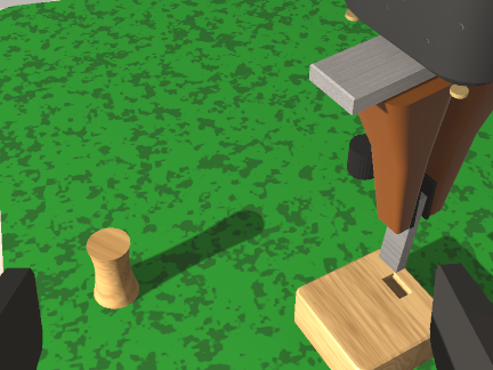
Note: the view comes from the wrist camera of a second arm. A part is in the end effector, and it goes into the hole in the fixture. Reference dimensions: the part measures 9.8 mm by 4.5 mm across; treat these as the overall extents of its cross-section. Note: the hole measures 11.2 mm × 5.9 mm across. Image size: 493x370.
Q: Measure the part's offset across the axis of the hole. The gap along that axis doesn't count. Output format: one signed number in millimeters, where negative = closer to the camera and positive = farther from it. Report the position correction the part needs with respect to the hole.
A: -1.8

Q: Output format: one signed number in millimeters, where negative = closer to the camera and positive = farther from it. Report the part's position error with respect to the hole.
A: 1.8

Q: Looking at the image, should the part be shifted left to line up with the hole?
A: No

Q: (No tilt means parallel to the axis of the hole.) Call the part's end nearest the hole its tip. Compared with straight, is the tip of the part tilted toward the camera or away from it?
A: The tip is tilted 5° toward the camera.

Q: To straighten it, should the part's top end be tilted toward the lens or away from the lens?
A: Toward the lens, 5 degrees.

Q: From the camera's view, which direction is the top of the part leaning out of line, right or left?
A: Right
